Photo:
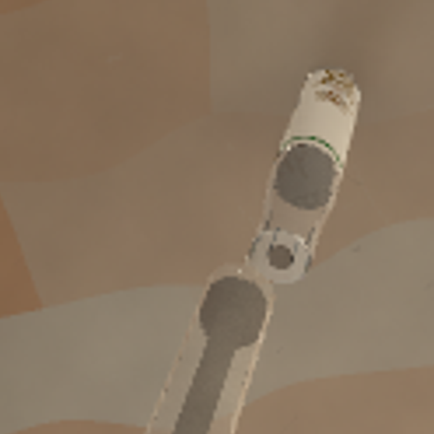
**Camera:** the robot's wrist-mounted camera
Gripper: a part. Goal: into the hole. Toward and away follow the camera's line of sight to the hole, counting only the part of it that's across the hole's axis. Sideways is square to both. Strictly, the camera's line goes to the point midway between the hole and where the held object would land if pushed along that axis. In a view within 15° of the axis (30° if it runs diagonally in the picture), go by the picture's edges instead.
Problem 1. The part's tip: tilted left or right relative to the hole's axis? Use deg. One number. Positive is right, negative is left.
0

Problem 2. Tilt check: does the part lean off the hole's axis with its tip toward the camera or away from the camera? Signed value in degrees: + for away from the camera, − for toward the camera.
-2

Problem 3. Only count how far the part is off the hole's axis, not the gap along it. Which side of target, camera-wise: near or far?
Far.

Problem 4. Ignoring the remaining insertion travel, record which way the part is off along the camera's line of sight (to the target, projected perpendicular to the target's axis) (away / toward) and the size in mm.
Away, 3.3 mm
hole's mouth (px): (280, 257)
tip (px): (251, 263)
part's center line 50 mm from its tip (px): (198, 412)
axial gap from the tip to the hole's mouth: 0.2 mm
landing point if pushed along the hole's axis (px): (251, 262)
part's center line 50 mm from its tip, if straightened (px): (200, 405)
